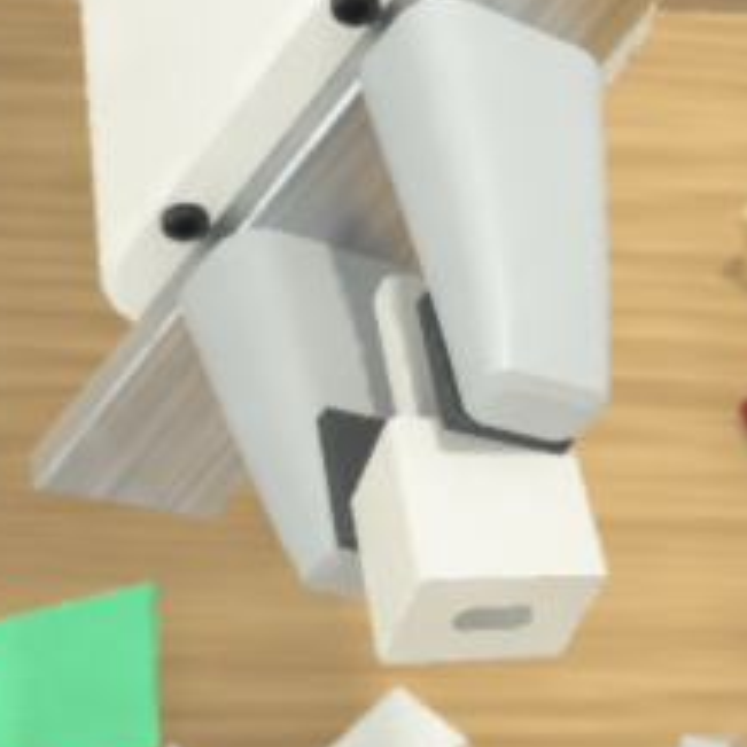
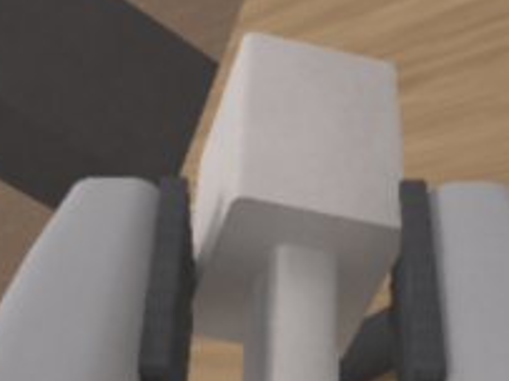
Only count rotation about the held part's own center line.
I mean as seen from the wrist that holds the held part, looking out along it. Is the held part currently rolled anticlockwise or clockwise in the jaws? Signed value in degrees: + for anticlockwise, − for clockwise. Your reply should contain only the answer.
-16
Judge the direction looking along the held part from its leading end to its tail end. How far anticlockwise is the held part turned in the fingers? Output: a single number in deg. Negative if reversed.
16
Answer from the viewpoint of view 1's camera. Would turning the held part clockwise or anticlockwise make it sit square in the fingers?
Clockwise
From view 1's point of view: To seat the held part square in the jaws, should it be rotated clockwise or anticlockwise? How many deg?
Clockwise, 16 degrees
